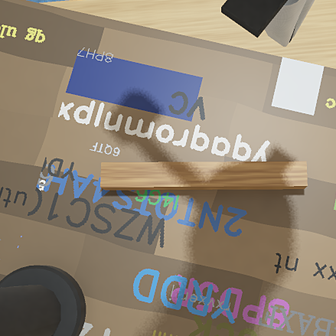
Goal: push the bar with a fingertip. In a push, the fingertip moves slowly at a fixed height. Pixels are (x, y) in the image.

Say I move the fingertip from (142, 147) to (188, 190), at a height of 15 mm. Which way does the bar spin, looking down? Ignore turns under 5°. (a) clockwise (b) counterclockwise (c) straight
b
